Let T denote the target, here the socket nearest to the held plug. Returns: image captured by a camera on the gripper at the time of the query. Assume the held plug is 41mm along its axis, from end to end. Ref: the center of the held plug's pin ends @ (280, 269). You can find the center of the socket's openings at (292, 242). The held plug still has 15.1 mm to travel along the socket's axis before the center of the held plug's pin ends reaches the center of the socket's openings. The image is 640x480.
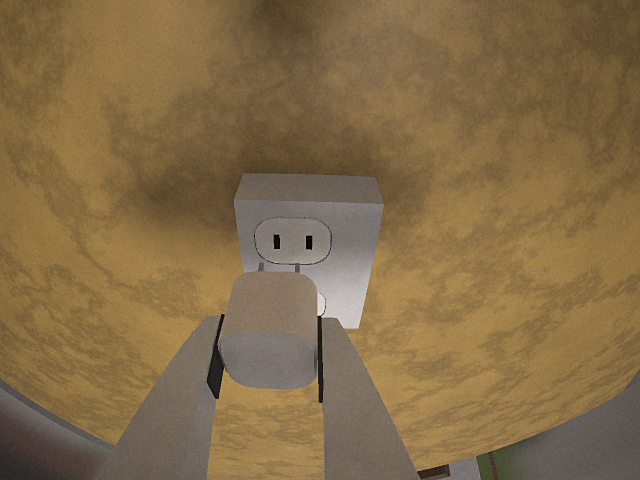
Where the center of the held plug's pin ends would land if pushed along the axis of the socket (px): (282, 241)
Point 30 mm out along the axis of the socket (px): (289, 301)
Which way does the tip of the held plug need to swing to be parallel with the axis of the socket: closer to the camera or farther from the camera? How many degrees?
5.1 degrees closer
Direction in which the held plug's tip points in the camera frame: [-0.01, -0.56, 0.83]
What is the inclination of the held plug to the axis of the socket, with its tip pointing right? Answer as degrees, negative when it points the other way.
+1.0
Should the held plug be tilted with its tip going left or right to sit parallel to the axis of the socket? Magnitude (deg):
1.0 degrees left
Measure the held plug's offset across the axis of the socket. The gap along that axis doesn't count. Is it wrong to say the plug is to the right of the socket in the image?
Yes
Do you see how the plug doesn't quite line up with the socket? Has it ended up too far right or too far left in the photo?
It's ended up too far left.
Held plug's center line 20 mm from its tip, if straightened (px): (275, 313)
